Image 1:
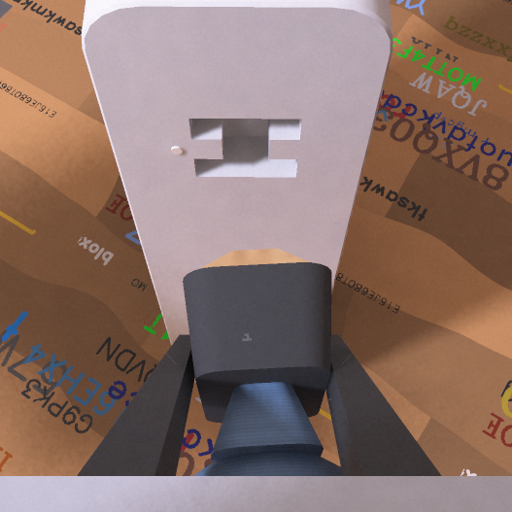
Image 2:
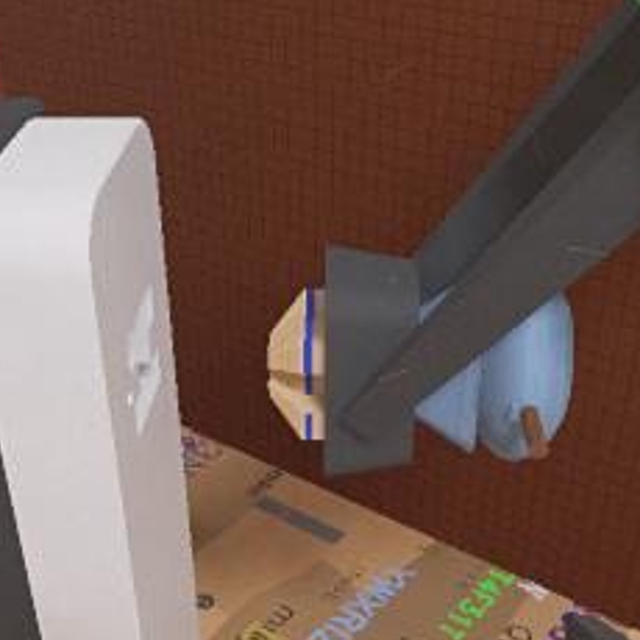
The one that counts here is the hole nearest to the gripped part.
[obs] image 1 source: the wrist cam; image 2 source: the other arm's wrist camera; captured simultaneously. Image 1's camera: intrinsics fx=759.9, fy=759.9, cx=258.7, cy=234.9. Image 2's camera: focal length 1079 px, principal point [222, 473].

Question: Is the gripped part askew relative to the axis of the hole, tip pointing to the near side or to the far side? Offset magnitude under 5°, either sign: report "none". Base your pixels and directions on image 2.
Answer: none
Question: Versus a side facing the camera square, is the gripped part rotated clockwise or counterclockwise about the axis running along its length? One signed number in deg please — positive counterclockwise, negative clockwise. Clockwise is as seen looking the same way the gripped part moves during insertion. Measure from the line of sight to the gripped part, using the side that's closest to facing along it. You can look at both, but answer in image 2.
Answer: 32
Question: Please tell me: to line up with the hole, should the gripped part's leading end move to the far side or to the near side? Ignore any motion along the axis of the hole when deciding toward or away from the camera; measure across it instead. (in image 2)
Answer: Near side
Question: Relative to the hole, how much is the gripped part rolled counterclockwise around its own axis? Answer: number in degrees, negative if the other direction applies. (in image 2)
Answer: 0
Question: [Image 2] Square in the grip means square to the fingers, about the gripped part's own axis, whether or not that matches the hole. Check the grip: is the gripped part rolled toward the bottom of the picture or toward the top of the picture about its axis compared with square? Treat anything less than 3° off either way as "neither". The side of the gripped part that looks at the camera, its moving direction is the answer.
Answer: neither
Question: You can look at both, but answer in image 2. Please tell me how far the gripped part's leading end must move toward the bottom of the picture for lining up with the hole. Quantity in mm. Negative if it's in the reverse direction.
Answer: -0.1
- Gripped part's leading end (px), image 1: [254, 258]
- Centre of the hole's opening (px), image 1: [245, 149]
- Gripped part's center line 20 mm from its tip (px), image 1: [261, 377]
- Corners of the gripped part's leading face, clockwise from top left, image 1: [232, 250], [276, 248], [276, 266], [233, 268]
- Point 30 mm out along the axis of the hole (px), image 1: [244, 310]
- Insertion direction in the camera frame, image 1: [0.00, -0.89, 0.45]
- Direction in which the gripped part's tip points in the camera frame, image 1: [-0.06, -0.89, 0.45]
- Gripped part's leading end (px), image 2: [269, 364]
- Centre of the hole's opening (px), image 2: [144, 360]
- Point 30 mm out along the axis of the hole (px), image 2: [326, 365]
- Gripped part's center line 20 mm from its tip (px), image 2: [393, 363]
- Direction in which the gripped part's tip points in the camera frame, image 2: [-0.99, -0.01, 0.10]
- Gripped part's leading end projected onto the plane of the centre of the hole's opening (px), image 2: [147, 360]
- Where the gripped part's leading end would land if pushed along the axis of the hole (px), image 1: [255, 153]
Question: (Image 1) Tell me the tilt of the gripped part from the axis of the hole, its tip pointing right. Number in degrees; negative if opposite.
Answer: -3
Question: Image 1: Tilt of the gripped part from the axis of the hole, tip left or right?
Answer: Left
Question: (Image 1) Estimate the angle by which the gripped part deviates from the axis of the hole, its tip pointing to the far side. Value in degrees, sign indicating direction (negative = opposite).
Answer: 0
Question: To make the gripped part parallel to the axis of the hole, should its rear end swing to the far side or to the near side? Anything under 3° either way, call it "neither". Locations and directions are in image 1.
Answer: neither
